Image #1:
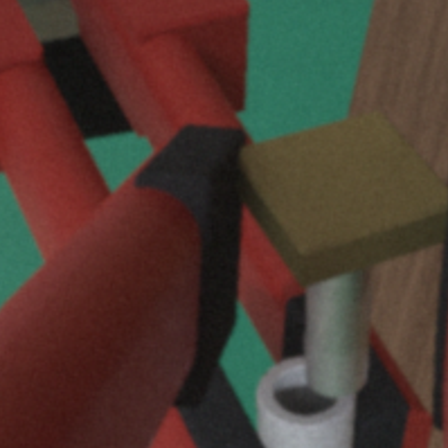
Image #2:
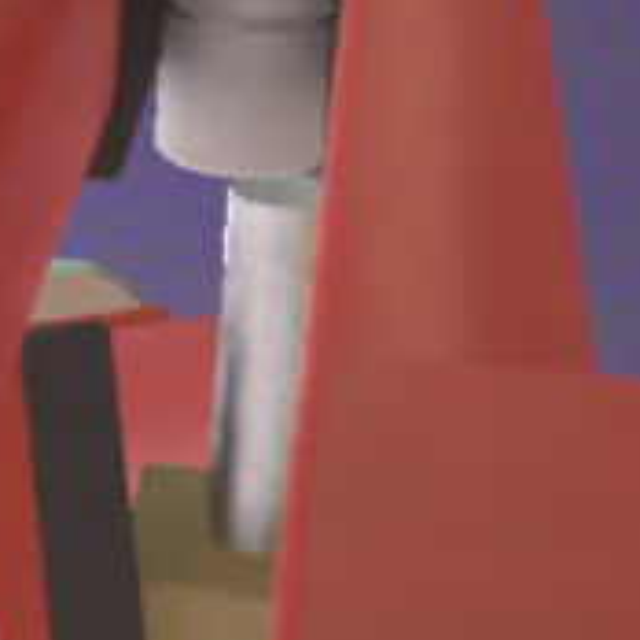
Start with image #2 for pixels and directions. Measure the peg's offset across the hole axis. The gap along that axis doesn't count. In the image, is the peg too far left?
No
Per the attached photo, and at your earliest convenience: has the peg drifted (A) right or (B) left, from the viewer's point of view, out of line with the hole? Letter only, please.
A
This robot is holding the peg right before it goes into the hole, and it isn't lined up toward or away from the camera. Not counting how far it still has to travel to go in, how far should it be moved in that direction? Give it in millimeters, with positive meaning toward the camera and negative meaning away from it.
+1.7 mm
